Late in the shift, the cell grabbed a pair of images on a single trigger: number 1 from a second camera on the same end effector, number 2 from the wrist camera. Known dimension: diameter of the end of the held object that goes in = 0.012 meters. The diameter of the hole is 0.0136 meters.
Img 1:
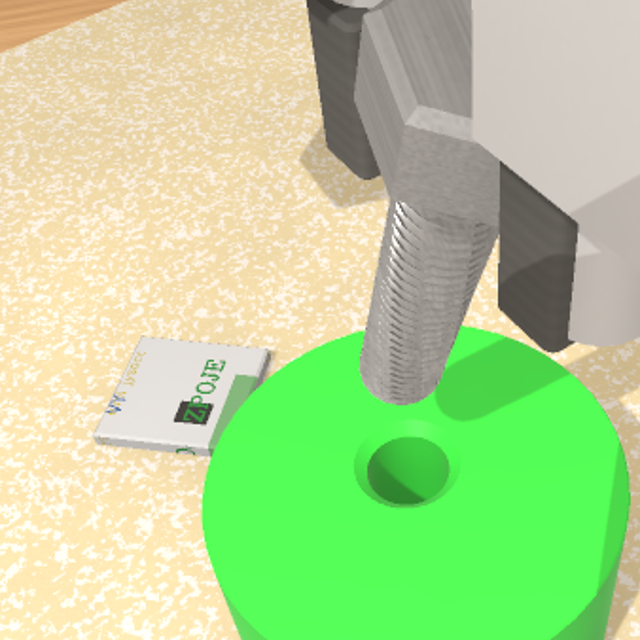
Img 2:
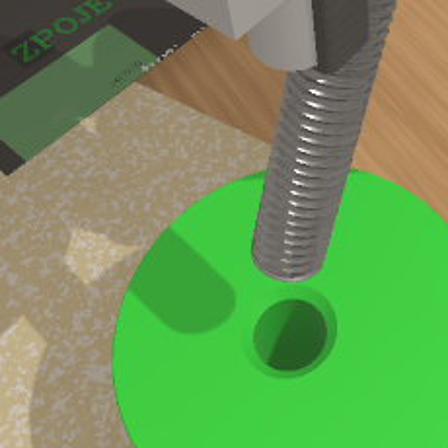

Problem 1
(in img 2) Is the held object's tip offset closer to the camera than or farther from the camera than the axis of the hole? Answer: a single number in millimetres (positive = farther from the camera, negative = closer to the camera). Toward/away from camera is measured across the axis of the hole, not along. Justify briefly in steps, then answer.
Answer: Img 2: leading end at x=287, y=254, hole at x=289, y=329
Img 1: leading end at x=400, y=367, hole at x=407, y=462
Let g be the gap along the axis, d the offset away from img 2's camera, and s the offset to the right in img 2
s ≈ 2.2 mm
In img 2 it looks 10.9 mm out along the axis: 0.4 g + 0.92 d - 0.02 s = 10.9
In img 1 it looks 13.3 mm out along the axis: 0.58 g - 0.12 d - 0.81 s = 13.3
Solving: g = 26.1 mm, d = 0.5 mm
Answer: 0.5

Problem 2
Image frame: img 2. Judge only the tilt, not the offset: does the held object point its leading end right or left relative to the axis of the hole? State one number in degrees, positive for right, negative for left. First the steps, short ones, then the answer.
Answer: Leading end at x=287, y=254
30 mm back along its center line: x=324, y=102
If it were straight, that would be at x=265, y=141
The difference has a component of 67.6 px right
At about 7.63 px/mm, that's 67.6 / 7.63 = 8.9 mm
Its rear end leans asin(8.9 / 30) = 17° that way, so its leading end points left
Answer: -17

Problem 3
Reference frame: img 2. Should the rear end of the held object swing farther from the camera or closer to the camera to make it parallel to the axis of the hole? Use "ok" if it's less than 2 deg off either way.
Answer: closer

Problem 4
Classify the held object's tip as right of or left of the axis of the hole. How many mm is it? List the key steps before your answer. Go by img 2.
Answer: Leading end at x=287, y=254, hole at x=289, y=329
Gap along the axis ≈ 26.2 mm
Pushed straight in, it lands at x=300, y=323
Its miss has a component of 12.0 px right
Scale that way ≈ 5.57 px/mm
Offset = 12.0 / 5.57 = 2.2 mm
Answer: right, 2.2 mm
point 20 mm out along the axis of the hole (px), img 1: x=400, y=384
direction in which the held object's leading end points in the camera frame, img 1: [-0.19, 0.41, 0.89]
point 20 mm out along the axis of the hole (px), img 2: x=278, y=279
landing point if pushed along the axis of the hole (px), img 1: x=409, y=473
